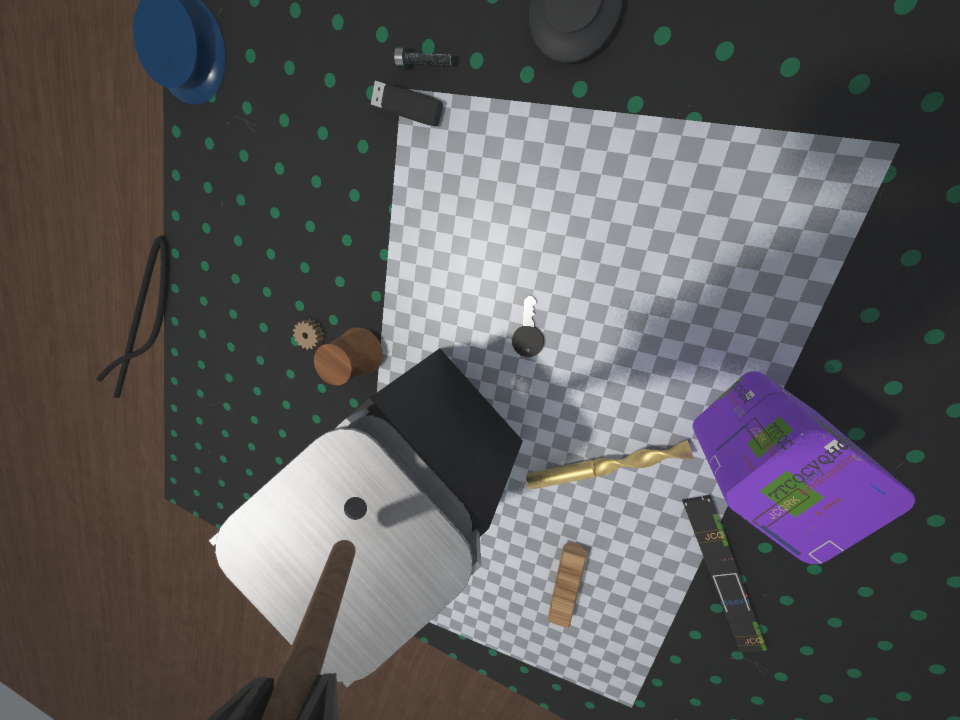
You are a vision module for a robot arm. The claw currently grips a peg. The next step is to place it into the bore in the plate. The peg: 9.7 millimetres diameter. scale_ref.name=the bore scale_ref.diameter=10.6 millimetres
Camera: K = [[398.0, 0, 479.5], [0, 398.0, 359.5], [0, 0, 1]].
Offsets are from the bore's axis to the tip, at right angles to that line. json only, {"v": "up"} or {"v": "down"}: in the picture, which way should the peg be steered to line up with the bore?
{"v": "up"}
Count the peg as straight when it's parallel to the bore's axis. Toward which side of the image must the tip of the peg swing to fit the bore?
Right
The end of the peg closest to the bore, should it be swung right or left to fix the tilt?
It should be swung right.
